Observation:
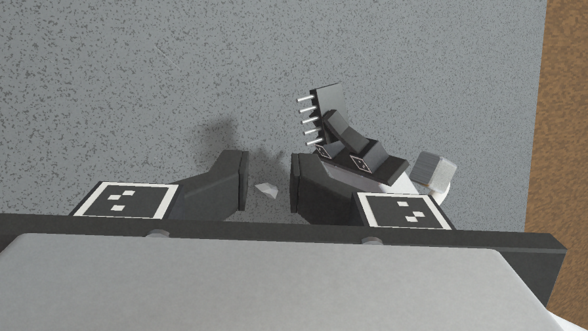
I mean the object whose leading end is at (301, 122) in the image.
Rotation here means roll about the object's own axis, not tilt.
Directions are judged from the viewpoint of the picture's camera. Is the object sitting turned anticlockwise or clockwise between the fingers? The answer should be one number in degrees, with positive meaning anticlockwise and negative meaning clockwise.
+7

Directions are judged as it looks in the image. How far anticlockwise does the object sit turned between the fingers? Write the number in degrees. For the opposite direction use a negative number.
+7

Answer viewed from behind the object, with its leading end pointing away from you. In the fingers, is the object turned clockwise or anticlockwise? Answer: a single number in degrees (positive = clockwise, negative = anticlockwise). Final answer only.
+7
